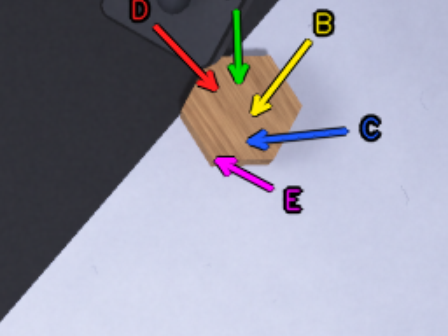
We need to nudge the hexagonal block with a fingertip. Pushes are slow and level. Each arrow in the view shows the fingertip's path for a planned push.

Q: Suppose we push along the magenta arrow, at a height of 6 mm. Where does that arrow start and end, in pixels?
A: From [270, 188] to [218, 160]

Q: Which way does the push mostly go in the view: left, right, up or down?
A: left

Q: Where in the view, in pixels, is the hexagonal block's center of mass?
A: [239, 112]

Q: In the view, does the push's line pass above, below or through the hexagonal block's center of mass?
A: Below it

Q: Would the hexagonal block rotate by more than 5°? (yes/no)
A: yes
